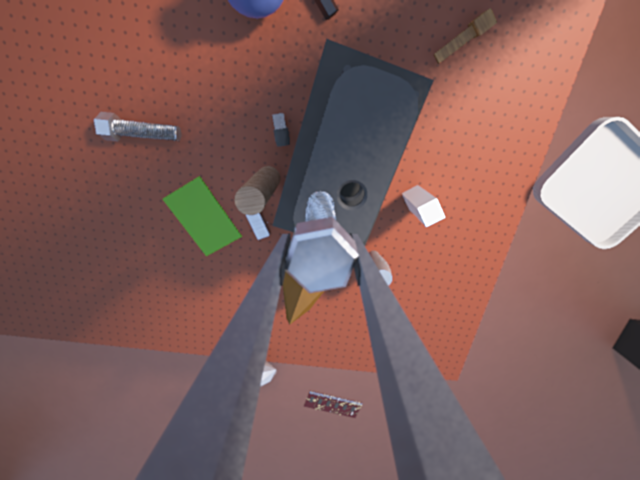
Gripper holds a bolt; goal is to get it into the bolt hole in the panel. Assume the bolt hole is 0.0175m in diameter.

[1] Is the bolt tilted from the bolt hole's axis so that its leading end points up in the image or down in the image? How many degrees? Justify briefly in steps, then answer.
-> Leading end at [320, 203]
50 mm back along its center line: [320, 233]
If it were straight, that would be at [320, 231]
The difference has a component of 1.3 px down in the image
At about 2.01 px/mm, that's 1.3 / 2.01 = 0.6 mm
Its back end leans asin(0.6 / 50) = 1° that way, so its leading end points up in the image
Answer: up, 1 degree
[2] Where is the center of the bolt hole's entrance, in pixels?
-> [352, 195]
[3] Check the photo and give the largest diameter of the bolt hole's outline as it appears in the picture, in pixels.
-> 25 px
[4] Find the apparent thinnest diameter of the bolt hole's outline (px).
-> 24 px
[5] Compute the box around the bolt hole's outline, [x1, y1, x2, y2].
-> [339, 182, 364, 207]
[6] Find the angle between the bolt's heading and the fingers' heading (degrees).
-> 0 degrees
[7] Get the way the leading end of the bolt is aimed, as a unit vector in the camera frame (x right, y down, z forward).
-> [0.00, -0.38, 0.92]
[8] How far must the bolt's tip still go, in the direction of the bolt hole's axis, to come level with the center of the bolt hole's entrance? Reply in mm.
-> Unclear when looking along the axis: about 13 to 36 mm. A look from the side would settle it.
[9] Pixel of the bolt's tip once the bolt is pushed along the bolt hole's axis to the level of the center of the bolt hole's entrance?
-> [320, 194]
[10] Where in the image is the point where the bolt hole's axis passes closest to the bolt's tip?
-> [356, 205]
